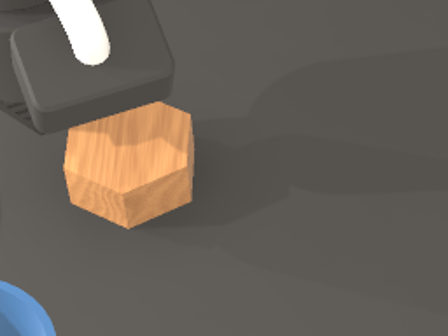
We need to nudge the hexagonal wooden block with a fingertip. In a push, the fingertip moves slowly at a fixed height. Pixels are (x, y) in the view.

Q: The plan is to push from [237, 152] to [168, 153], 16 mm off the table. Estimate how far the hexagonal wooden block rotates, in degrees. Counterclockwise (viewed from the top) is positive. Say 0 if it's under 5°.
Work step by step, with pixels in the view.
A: In the view, it goes mostly left.
The center of mass is at [130, 158]. Projected to the push's height, it's at [129, 152].
The push's line passes through the center of mass.
Pushing left, through the center of mass, slides it with almost no turn.
Answer: 0
